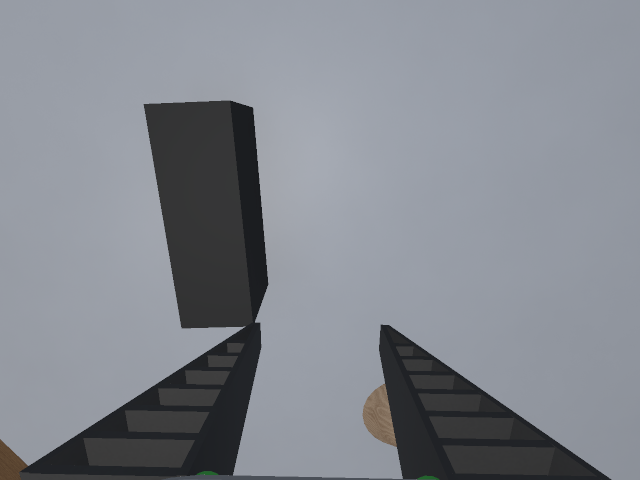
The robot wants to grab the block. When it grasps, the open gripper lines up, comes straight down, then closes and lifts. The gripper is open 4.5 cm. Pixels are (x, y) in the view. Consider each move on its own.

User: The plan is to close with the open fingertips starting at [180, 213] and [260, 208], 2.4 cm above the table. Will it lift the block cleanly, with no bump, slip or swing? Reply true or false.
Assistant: true

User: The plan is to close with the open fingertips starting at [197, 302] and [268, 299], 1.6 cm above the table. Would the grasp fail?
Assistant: No.

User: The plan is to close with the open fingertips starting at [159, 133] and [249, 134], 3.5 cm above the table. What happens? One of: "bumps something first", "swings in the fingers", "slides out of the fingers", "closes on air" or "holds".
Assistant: holds

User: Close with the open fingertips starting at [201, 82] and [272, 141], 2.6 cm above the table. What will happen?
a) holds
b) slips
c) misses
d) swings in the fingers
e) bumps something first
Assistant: b

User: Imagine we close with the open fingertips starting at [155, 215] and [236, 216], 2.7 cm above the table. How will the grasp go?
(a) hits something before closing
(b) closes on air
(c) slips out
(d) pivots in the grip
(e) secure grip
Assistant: a

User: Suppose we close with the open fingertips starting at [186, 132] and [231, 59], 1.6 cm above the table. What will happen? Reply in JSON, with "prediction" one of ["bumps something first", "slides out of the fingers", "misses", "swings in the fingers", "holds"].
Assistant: {"prediction": "bumps something first"}

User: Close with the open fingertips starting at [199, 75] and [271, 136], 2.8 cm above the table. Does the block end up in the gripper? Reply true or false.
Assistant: false

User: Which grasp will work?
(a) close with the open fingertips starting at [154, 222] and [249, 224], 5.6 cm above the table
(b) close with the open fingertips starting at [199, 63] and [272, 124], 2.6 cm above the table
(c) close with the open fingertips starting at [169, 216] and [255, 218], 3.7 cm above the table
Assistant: (c)

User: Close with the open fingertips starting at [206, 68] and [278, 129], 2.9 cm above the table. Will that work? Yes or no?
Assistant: No
